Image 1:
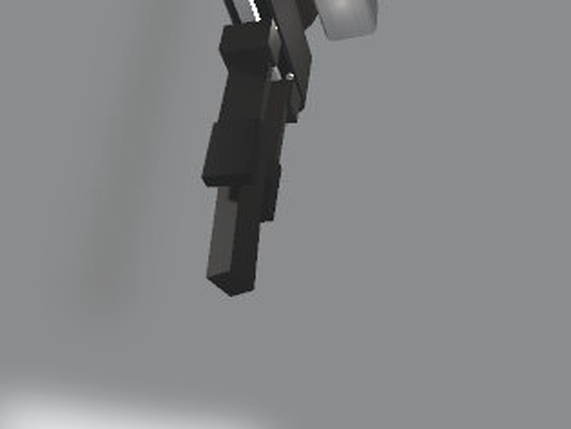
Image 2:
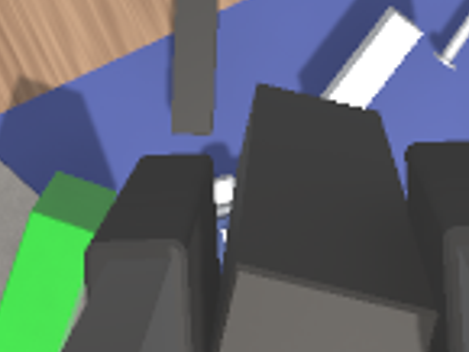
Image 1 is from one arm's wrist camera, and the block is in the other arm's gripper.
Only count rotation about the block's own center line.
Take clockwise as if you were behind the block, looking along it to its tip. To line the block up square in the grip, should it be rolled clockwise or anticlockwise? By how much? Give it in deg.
anticlockwise, 16°
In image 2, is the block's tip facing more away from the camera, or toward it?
away
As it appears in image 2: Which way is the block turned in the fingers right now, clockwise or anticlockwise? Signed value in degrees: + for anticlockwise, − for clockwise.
-16
